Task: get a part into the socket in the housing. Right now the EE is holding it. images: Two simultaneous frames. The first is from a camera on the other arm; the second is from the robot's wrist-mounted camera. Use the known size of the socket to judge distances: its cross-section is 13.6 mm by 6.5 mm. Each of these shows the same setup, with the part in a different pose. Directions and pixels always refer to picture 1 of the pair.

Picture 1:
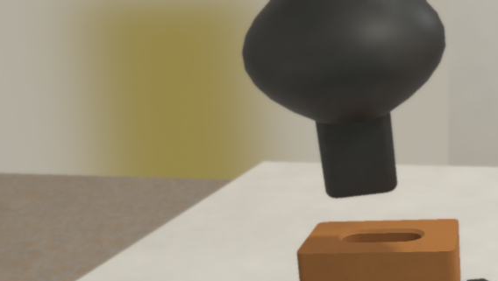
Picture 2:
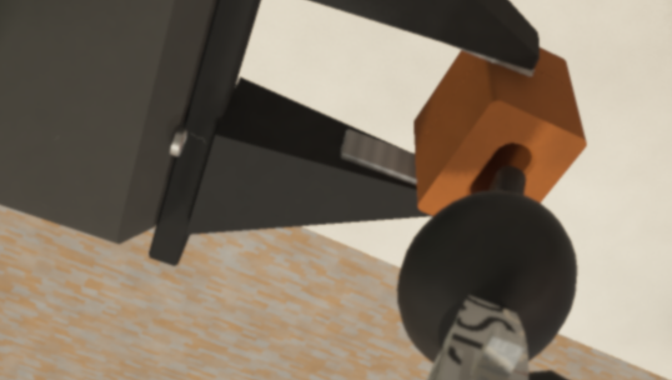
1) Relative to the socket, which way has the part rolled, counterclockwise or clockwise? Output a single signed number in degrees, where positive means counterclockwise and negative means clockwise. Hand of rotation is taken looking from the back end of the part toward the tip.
10

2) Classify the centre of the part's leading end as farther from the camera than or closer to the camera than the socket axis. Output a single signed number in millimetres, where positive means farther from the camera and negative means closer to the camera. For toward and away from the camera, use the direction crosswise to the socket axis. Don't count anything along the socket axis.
-2

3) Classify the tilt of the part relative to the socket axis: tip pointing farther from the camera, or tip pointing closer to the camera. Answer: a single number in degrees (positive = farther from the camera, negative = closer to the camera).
13

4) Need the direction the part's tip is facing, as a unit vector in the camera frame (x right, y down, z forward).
[0.11, 0.88, 0.46]

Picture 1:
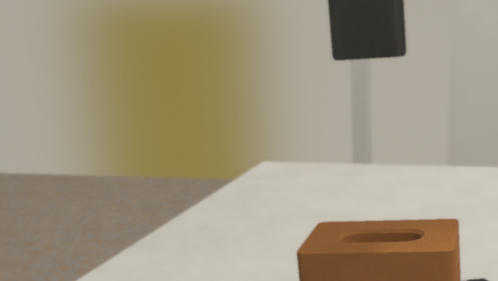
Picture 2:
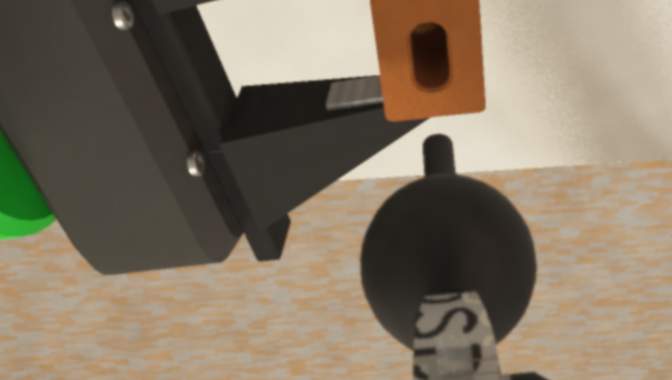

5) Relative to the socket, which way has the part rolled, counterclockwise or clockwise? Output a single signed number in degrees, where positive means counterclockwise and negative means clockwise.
0

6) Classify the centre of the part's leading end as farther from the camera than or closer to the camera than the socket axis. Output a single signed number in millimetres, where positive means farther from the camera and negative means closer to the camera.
0

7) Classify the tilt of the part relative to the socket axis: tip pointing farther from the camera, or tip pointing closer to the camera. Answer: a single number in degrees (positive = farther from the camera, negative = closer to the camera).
0

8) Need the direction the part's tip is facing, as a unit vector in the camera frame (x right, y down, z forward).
[0.07, 0.97, 0.25]

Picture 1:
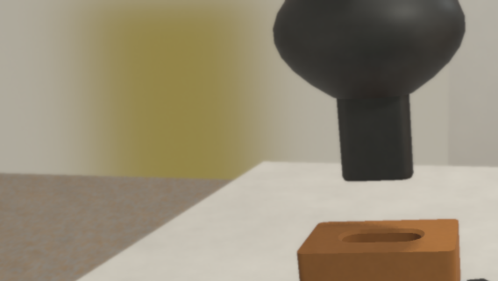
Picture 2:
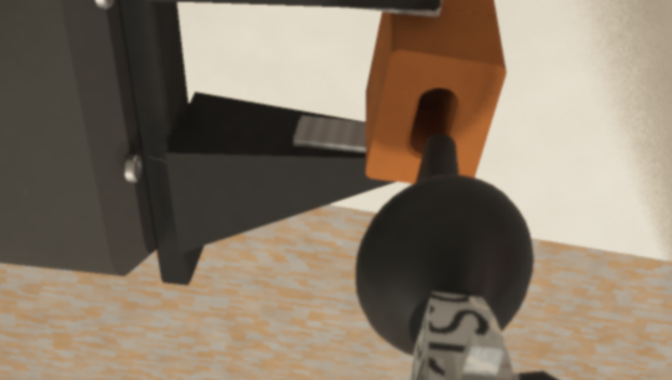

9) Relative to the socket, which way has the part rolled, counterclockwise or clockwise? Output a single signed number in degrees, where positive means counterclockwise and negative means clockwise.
0

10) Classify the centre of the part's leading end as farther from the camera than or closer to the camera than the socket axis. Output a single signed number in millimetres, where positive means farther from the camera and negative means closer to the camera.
0

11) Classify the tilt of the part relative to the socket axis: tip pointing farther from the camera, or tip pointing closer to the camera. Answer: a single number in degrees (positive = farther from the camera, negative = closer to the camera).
0

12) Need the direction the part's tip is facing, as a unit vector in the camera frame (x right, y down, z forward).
[0.06, 0.97, 0.25]

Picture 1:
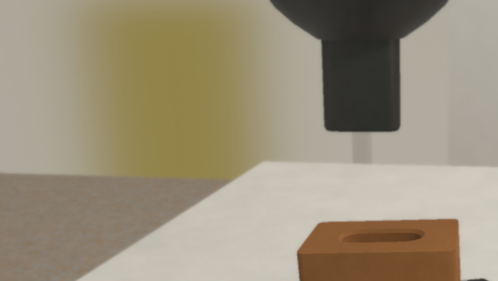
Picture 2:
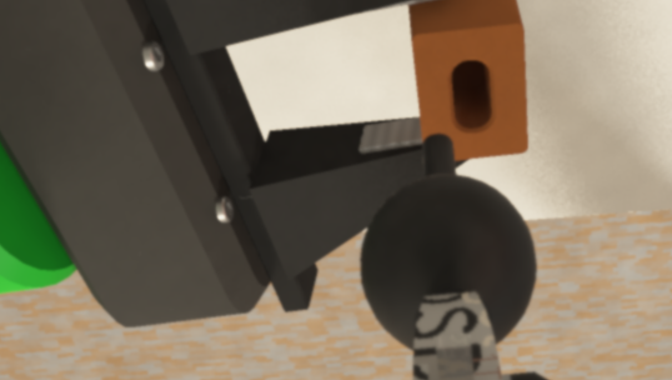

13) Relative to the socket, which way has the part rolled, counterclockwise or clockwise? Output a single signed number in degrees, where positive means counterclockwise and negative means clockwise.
0

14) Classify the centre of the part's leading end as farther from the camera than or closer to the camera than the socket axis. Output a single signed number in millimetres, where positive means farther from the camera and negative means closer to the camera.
-7

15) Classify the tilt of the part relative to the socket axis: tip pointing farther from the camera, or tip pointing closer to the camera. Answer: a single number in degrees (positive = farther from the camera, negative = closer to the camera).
1

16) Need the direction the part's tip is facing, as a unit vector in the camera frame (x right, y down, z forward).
[0.02, 0.96, 0.28]

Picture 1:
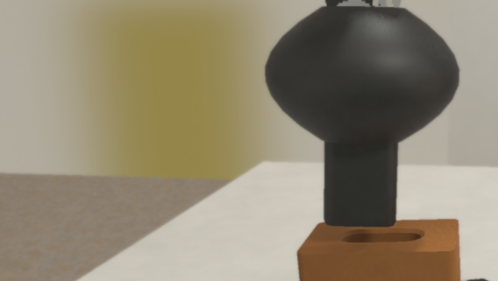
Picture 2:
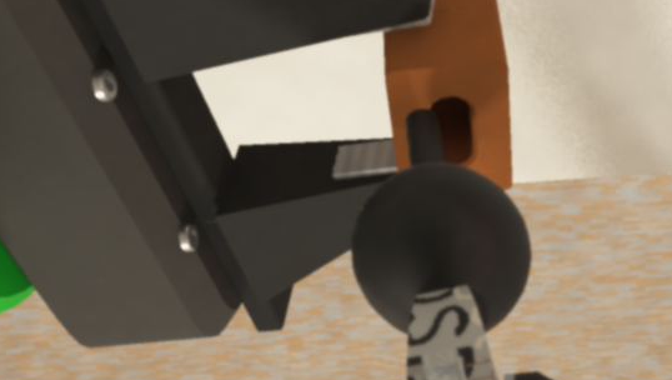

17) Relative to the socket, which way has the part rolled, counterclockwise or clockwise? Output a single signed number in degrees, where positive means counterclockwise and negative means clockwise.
7

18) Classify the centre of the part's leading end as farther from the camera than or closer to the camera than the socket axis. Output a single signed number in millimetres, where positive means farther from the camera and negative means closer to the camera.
-3

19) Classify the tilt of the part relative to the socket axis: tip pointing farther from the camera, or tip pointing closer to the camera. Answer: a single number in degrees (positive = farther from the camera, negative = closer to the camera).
-1

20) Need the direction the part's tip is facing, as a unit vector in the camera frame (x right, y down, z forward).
[-0.02, 0.97, 0.23]
